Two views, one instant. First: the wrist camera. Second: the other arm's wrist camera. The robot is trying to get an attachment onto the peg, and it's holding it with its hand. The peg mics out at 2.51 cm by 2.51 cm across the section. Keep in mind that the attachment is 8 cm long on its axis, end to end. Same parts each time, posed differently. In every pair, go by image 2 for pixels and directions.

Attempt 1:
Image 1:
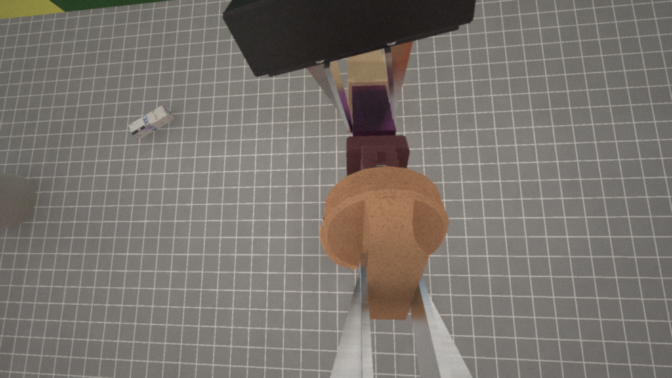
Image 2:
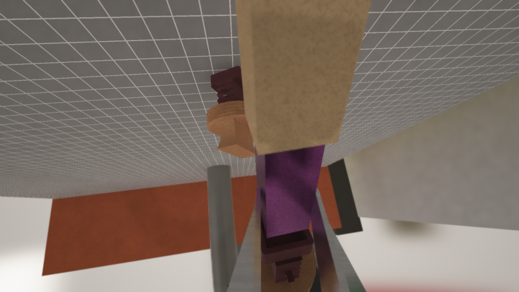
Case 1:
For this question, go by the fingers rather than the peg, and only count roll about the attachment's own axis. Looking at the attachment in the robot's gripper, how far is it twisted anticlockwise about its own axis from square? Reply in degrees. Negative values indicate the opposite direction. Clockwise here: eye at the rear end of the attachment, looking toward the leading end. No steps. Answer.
0

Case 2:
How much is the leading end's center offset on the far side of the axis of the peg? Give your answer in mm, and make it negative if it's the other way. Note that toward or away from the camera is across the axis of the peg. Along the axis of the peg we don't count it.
0.0

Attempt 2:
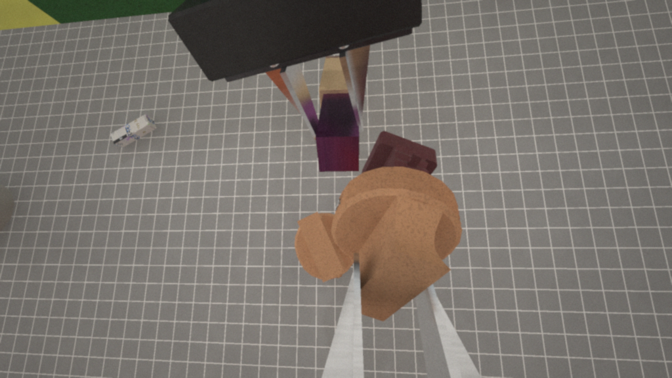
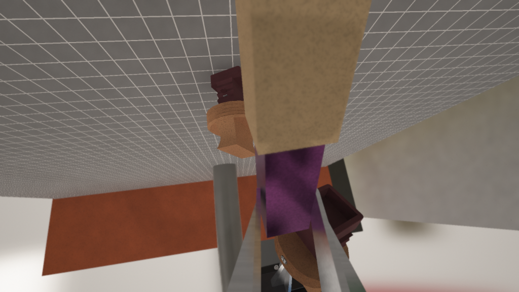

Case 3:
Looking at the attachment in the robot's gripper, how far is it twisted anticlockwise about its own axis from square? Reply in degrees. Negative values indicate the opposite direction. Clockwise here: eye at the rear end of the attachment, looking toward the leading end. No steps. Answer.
-19

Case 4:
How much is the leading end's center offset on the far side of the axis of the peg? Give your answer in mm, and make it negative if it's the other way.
+19.0
